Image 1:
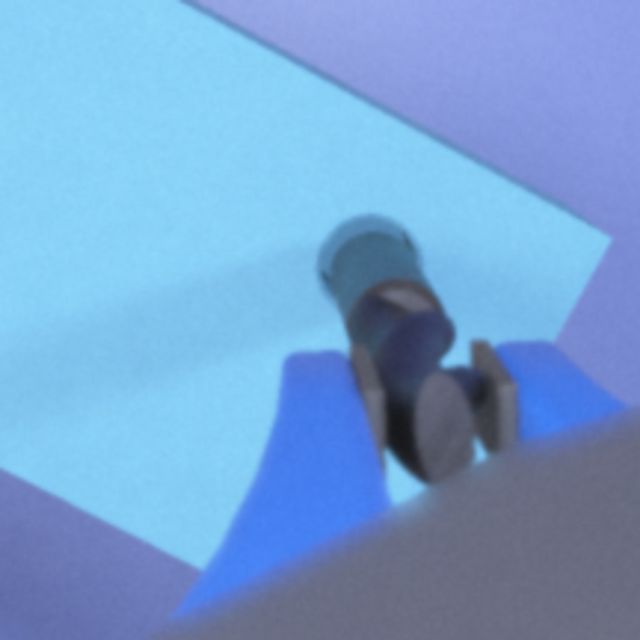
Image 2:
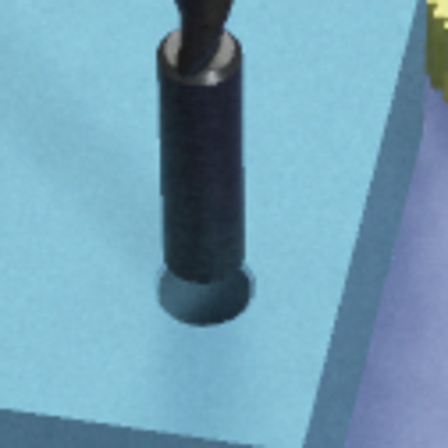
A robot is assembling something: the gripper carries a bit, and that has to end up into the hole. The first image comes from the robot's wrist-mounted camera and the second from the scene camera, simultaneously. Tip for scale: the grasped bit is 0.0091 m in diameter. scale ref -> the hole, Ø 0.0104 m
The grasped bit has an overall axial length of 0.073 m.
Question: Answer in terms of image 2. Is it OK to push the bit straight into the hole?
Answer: Yes. It's lined up and straight, so push it straight in.
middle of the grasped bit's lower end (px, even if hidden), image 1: [372, 273]
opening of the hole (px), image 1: [370, 267]
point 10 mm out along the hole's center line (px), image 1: [377, 282]
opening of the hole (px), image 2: [204, 287]
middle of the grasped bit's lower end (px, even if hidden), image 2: [204, 258]
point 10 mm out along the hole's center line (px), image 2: [202, 225]
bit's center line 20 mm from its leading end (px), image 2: [201, 132]
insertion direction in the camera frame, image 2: [0.03, 0.62, 0.79]
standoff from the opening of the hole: 0.46 cm
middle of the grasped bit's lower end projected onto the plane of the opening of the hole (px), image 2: [204, 286]
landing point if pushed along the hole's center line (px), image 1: [369, 266]
